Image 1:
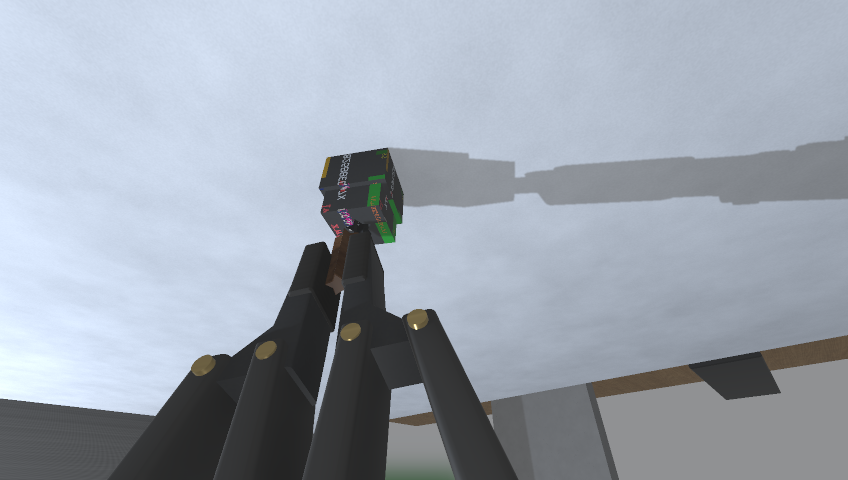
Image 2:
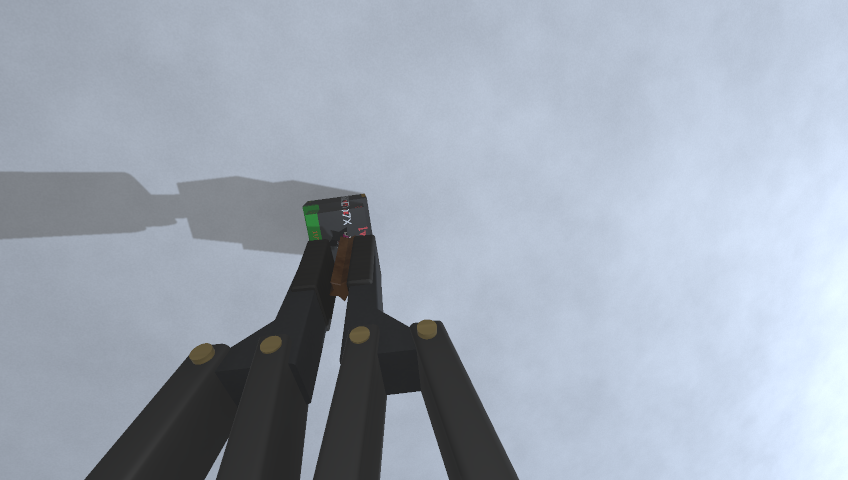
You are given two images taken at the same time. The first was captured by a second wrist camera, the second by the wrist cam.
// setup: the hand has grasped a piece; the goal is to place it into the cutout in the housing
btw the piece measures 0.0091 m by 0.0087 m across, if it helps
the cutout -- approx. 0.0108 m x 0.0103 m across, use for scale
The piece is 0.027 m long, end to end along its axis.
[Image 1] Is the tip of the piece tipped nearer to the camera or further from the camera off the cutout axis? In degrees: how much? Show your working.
If it were straight, the piece would be seen about 54° from end-on
It's seen about 33° from end-on
Its rear end leans 54 - 33 = 21° nearer to the camera, so its tip points further from the camera
Answer: 21° further
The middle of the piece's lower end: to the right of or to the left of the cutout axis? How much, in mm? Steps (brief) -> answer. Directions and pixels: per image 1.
Tip at (348, 238), cutout at (359, 228)
Gap along the axis ≈ 5.0 mm
Pushed straight in, it lands at (350, 227)
Its miss has a component of 9.9 px to the left
Scale that way ≈ 2.64 px/mm
Offset = 9.9 / 2.64 = 3.8 mm
Answer: 3.8 mm left
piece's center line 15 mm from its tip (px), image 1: (343, 261)
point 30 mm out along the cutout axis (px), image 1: (349, 298)
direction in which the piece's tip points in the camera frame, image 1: [-0.09, -0.55, 0.83]
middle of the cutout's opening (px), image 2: (340, 239)
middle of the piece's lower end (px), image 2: (350, 243)
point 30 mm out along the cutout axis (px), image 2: (338, 262)
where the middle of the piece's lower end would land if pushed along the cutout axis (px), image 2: (349, 240)
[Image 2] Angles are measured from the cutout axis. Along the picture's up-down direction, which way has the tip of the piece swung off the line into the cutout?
Upward
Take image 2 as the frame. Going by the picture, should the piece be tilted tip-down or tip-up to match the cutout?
tip-down
